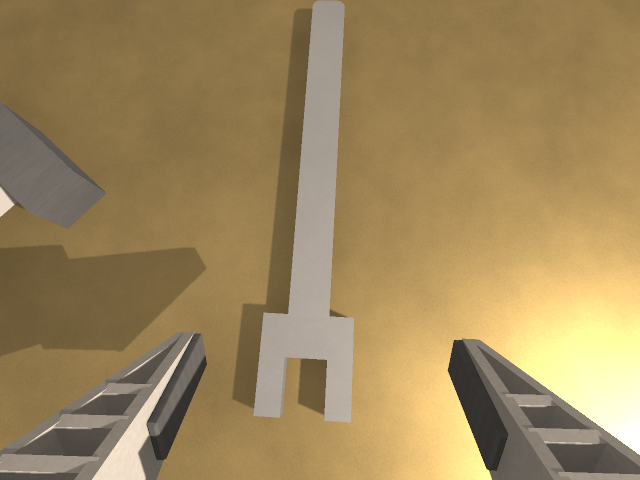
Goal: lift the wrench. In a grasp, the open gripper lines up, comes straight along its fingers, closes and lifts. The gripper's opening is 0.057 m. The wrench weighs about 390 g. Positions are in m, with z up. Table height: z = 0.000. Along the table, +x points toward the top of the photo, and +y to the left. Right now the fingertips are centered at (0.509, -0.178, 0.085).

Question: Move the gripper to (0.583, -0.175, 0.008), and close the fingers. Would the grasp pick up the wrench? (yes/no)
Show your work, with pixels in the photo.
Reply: Open fingertips: (262, 188) and (377, 190)
Their height above the table: 0.008 m
Way in: clear.
The fingers overlap it by 0.007 m from their tips.
Width at the pads: 0.017 m
Once gripped, the pads press on it head-on.
Weight: about 390 g
Center of mass: (316, 198)
The pads can hold that.
Answer: yes

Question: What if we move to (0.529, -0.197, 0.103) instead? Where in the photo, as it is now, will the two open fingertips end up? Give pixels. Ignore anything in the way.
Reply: (279, 247) and (565, 252)

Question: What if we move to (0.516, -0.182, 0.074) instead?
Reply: (234, 320) and (446, 325)
